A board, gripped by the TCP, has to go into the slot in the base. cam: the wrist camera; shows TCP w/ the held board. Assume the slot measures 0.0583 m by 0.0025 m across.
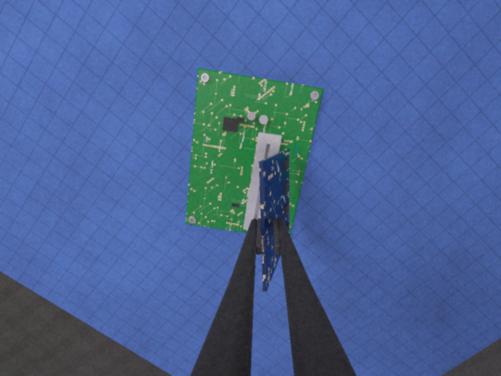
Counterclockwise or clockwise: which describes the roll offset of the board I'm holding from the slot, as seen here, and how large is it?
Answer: Counterclockwise, 12°.

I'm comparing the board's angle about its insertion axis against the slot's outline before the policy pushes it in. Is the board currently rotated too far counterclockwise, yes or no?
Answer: Yes.

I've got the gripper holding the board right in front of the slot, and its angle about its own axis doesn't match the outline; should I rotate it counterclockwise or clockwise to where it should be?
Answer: Rotate it 12° clockwise.

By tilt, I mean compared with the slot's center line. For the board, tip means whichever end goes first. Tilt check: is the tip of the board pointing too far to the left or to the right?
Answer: right

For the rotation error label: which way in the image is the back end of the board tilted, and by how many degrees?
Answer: Left, 15°

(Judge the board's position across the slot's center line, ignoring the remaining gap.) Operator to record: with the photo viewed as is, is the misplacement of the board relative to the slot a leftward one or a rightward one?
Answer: Rightward

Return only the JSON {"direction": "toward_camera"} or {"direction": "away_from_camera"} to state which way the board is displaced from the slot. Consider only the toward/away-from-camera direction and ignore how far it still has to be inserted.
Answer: {"direction": "away_from_camera"}

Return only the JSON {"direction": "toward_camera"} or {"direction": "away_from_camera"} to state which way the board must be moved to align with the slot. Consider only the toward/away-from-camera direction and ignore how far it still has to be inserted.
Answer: {"direction": "toward_camera"}

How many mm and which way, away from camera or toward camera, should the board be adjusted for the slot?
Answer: 7.9 mm toward the camera.

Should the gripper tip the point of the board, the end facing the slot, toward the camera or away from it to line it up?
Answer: Toward the camera
